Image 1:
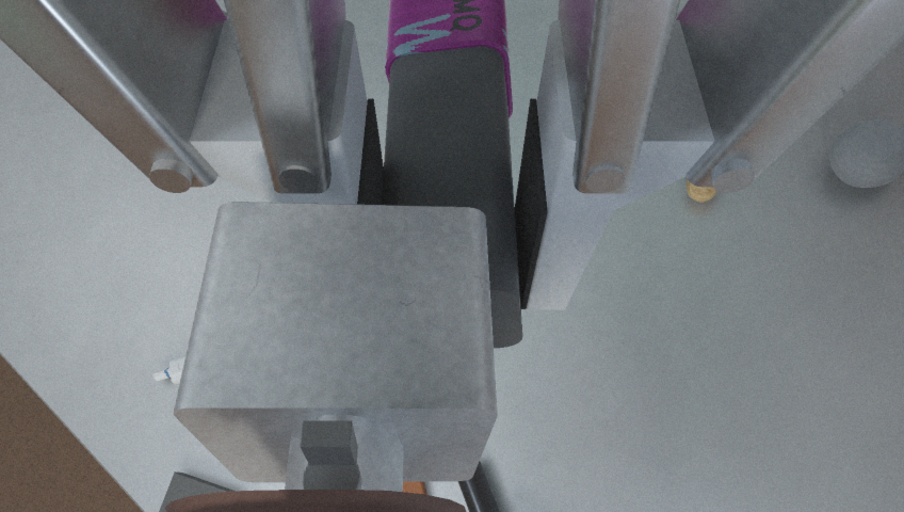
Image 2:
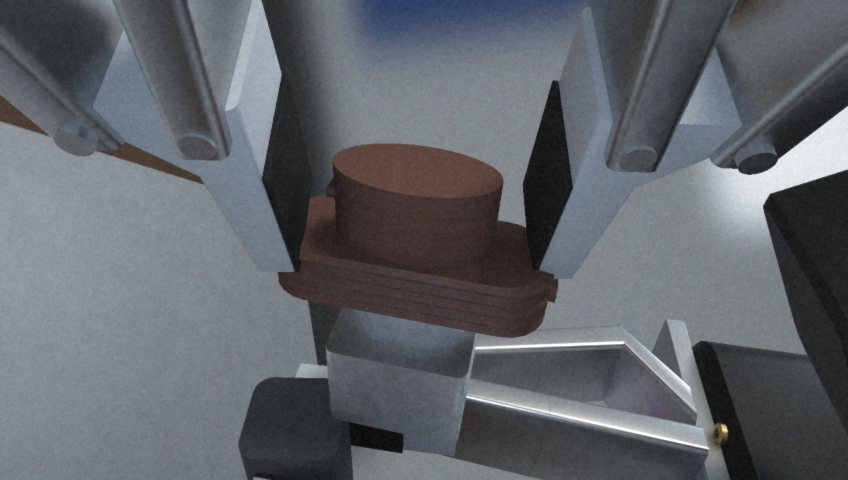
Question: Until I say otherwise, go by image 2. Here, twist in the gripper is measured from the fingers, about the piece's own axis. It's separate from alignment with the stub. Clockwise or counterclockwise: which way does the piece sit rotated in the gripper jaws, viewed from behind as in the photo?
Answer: Clockwise
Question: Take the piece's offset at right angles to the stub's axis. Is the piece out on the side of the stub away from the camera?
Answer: Yes
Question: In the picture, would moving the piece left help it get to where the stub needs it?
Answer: Yes
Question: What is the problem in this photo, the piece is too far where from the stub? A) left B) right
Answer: B
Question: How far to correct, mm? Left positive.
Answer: 26 mm
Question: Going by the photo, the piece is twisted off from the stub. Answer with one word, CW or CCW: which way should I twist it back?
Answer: CCW
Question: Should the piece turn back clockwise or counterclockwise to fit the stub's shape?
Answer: counterclockwise
